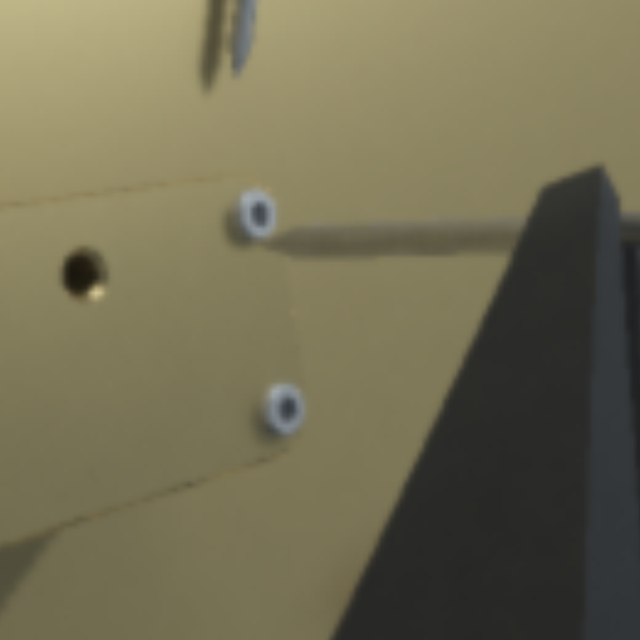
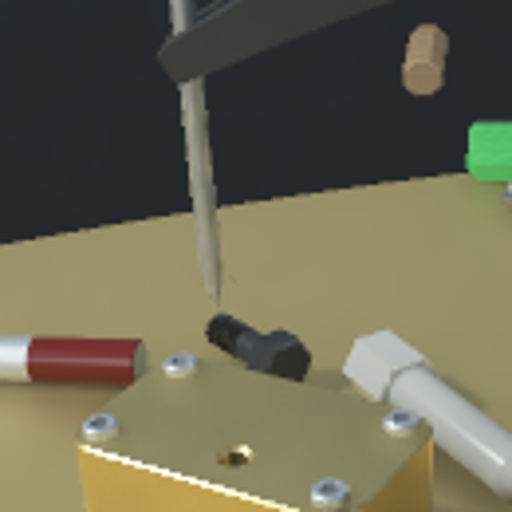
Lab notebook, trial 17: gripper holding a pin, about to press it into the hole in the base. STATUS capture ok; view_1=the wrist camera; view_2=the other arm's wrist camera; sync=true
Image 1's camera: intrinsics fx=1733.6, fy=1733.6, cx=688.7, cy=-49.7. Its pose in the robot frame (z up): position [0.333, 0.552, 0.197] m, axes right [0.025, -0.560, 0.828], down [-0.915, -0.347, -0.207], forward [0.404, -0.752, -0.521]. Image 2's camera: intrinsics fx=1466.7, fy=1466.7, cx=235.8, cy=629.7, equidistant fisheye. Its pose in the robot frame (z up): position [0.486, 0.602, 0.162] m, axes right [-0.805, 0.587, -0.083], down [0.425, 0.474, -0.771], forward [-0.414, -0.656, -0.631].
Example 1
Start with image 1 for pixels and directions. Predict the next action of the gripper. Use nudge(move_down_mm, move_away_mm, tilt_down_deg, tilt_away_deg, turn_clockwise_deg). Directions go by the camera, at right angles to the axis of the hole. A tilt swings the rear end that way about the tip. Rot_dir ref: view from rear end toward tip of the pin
nudge(0.1, -0.7, -6, -5, 0)
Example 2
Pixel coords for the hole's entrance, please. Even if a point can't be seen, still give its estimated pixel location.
[84, 274]
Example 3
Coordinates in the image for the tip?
[259, 244]
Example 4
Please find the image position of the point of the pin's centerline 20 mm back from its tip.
[418, 238]
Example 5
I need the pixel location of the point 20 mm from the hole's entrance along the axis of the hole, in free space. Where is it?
[208, 253]
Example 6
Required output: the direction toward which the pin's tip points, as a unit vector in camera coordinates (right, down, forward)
[-0.88, 0.11, 0.46]
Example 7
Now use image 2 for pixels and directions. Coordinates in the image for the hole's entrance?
[234, 456]
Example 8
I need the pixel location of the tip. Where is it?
[215, 308]
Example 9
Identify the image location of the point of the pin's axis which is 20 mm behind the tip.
[202, 183]
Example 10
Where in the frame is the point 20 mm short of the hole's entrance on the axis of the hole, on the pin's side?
[223, 348]
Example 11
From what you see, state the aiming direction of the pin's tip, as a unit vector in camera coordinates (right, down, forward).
[0.10, 0.85, 0.52]
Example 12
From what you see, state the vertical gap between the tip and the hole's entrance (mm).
27
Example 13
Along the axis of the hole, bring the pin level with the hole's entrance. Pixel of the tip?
[230, 455]
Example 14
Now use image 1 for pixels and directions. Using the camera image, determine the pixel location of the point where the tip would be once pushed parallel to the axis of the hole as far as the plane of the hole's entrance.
[90, 273]
